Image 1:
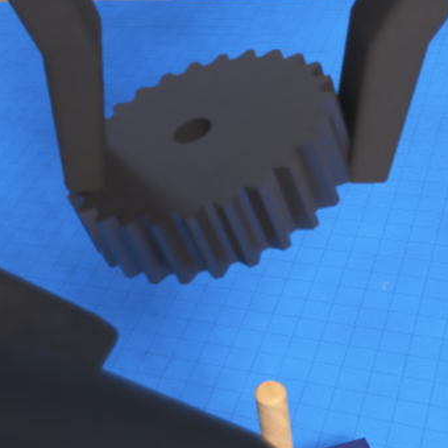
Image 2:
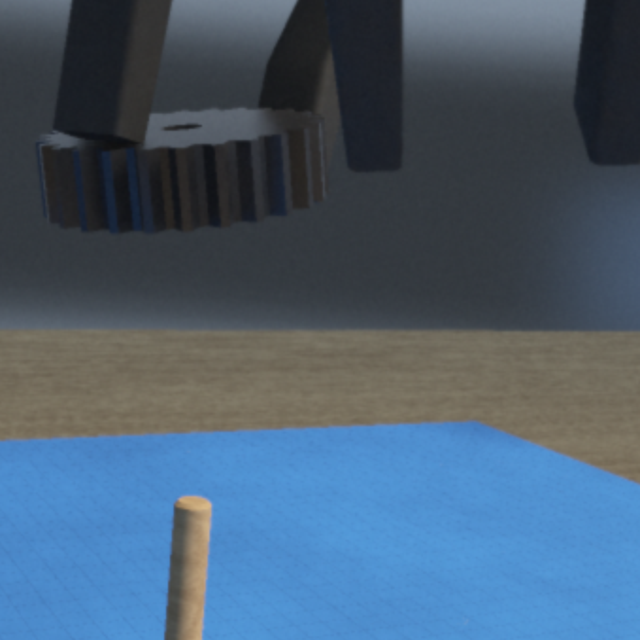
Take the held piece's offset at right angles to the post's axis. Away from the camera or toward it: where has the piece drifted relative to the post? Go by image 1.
Away from it
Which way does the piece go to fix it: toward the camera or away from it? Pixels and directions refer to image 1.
Toward the camera, 2.3 mm.
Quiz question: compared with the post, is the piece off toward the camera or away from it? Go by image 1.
Away from it
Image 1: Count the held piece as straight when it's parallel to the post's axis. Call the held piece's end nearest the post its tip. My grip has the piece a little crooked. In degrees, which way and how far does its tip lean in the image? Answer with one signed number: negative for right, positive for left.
-12°
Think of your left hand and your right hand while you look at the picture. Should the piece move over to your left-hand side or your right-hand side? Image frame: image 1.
It should move over to the right-hand side.
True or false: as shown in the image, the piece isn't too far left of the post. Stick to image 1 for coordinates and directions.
False
